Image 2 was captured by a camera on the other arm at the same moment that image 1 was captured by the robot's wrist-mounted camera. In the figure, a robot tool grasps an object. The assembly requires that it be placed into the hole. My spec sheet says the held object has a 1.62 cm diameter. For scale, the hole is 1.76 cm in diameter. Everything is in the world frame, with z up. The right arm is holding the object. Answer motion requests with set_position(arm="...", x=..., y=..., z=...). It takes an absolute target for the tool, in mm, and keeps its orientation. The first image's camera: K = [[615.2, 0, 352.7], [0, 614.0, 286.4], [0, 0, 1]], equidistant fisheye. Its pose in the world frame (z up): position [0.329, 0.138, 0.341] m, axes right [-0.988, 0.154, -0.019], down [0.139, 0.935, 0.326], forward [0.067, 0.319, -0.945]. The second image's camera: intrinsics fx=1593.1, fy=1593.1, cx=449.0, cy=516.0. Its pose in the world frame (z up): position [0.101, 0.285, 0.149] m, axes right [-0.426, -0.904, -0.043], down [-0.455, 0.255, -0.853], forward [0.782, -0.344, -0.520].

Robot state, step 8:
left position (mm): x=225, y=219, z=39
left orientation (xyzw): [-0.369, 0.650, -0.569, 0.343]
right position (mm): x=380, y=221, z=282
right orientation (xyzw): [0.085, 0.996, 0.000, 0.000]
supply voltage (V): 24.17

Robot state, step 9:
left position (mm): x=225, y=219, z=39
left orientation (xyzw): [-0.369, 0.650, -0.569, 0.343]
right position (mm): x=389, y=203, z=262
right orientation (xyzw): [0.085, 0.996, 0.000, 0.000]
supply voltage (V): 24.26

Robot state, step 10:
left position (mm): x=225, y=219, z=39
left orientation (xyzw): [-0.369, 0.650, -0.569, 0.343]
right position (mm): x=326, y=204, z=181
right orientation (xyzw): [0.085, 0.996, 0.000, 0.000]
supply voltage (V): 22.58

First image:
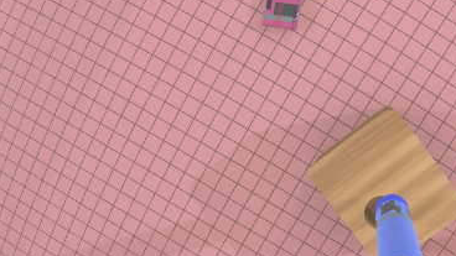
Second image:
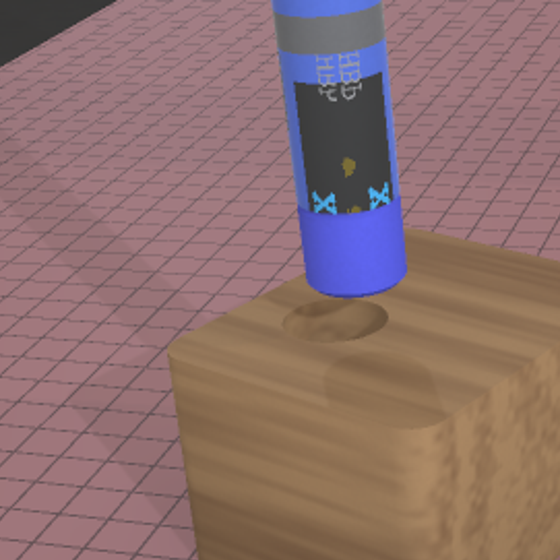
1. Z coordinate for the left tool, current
39 mm
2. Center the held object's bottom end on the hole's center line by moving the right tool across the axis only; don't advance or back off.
set_position(arm="right", x=331, y=207, z=181)
